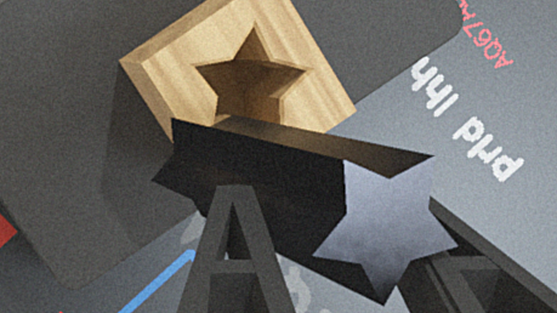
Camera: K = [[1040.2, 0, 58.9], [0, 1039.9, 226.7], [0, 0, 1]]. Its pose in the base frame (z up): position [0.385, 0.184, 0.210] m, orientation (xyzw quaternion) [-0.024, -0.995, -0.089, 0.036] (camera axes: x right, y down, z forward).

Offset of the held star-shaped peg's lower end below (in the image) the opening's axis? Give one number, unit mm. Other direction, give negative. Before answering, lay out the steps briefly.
Tip at x=201, y=161, opening at x=250, y=87
Gap along the axis ≈ 2.3 mm
Pushed straight in, it lands at x=198, y=159
Its miss has a component of 71.7 px down in the image
Scale that way ≈ 6.22 px/mm
Offset = 71.7 / 6.22 = 11.5 mm
Answer: 11.5
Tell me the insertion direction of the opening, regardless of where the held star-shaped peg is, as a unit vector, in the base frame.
[0.00, 0.00, -1.00]
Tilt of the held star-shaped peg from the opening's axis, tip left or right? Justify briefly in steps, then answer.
Tip at x=201, y=161
50 mm back along its center line: x=351, y=213
If it were straight, that would be at x=295, y=211
The difference has a component of 58.1 px right
At about 8.65 px/mm, that's 58.1 / 8.65 = 6.7 mm
Its tail end leans asin(6.7 / 50) = 8° that way, so its tip points left
Answer: left
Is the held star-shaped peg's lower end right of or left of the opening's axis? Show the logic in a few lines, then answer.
Tip at x=201, y=161, opening at x=250, y=87
Gap along the axis ≈ 2.3 mm
Pushed straight in, it lands at x=198, y=159
Its miss has a component of 49.6 px left
Scale that way ≈ 6.11 px/mm
Offset = 49.6 / 6.11 = 8.1 mm
Answer: left
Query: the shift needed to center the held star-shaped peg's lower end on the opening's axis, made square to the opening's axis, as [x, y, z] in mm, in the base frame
[-8.6, -11.2, 0.0]
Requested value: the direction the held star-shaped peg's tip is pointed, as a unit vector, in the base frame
[0.13, -0.01, -0.99]
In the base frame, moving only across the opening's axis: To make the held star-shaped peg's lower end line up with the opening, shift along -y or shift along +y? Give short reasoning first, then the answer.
Move right ≈ 8.1 mm, along [-1.00, 0.04, 0.00]
Move down in the image ≈ -11.5 mm, along [0.04, 1.00, 0.00]
y: 8.1 × 0.04 + -11.5 × 1.0 = -11.2 mm
Answer: -y
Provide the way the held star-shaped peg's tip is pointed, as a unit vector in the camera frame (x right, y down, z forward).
[-0.21, -0.18, 0.96]
